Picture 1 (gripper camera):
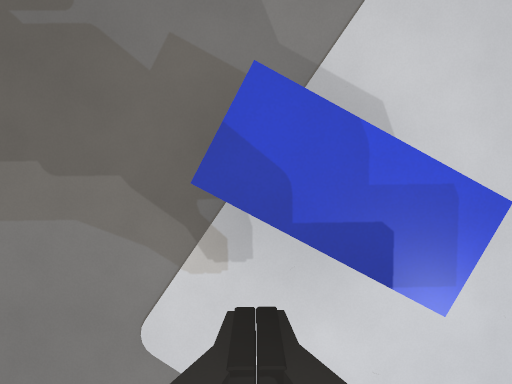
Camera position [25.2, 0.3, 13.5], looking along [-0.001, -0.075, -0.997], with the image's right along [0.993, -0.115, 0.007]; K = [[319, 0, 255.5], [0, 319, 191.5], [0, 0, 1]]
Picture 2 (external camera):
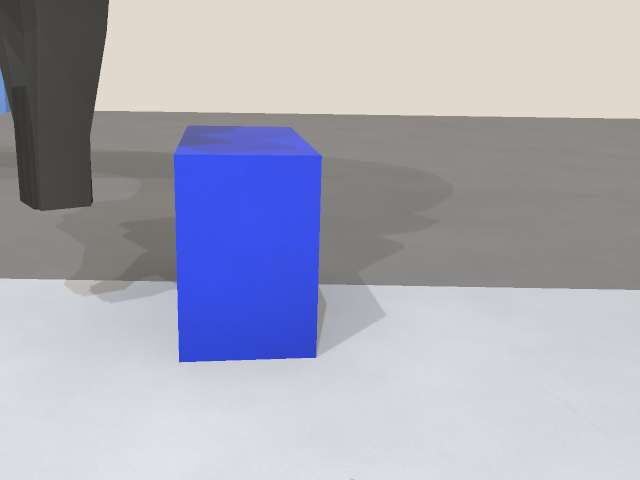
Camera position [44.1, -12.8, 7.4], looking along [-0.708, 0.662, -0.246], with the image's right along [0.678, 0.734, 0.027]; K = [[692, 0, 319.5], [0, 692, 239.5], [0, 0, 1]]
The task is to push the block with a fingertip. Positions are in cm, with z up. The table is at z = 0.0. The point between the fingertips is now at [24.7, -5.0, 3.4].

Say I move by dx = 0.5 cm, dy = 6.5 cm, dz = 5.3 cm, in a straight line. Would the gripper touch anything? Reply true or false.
false

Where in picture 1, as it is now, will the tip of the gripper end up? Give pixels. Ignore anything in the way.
[240, 91]

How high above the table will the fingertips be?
8.6 cm

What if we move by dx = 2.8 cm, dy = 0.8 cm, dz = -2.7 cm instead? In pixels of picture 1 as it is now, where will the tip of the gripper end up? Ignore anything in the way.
[320, 272]

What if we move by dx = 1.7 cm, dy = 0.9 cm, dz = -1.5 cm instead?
[299, 282]

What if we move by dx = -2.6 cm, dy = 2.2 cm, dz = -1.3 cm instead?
[177, 262]

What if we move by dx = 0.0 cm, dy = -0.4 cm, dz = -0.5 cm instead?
[257, 335]

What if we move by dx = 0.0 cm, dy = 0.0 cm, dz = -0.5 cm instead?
[255, 323]
